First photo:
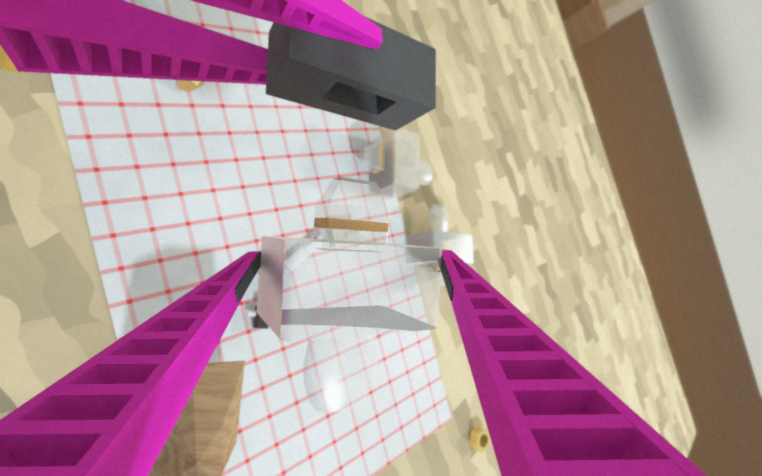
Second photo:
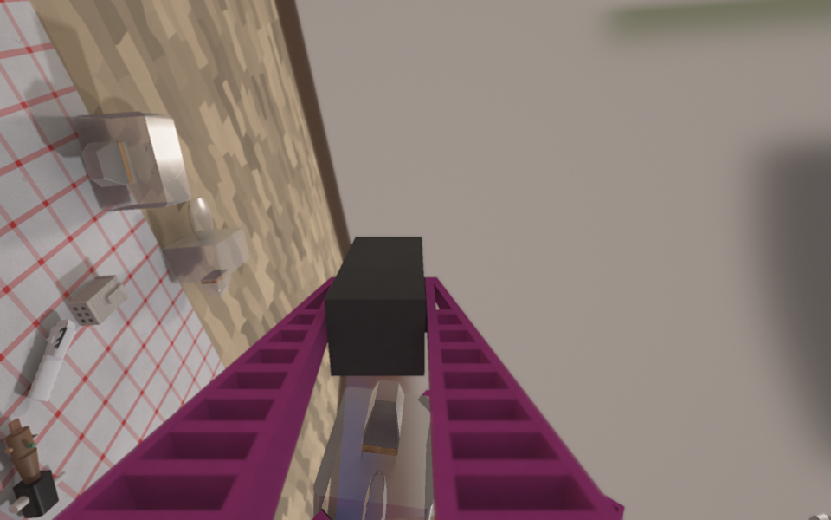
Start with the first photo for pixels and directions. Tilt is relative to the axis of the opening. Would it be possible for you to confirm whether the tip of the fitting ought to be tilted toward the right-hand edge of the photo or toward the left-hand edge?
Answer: It ought to be tilted toward the left-hand edge.
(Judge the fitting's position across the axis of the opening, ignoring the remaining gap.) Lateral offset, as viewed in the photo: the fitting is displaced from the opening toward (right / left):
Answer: Left
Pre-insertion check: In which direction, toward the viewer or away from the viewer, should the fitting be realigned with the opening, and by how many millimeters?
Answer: Toward the viewer, 2 mm
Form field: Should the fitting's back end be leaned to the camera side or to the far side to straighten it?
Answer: The back end should be leaned 6° to the camera side.
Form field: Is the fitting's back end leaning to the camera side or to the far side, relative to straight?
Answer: The back end leans 6° to the far side.
